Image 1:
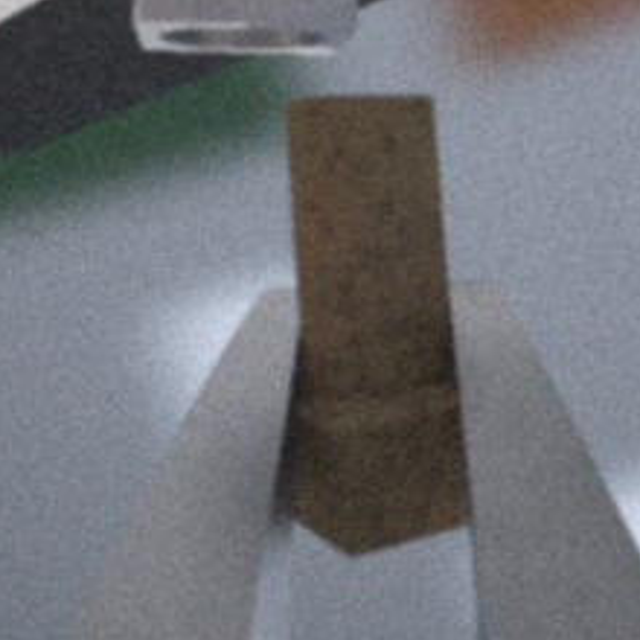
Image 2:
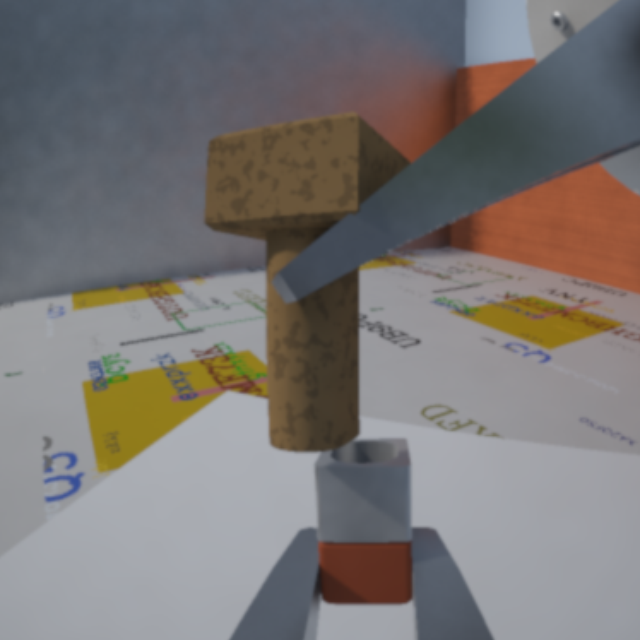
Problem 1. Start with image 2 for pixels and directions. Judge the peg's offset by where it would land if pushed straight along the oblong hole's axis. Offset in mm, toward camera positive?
12.2 mm
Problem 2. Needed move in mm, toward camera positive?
-12.2 mm
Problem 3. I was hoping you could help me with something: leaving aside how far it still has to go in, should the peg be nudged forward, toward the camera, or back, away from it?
back
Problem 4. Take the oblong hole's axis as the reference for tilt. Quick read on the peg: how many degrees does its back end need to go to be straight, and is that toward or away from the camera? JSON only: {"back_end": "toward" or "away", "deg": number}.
{"back_end": "away", "deg": 2.7}
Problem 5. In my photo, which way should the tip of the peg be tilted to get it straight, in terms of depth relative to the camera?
Toward the camera
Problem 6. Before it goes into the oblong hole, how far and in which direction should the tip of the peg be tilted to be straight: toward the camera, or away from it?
2.7° toward the camera
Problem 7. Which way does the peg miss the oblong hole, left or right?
left
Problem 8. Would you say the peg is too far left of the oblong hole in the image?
Yes
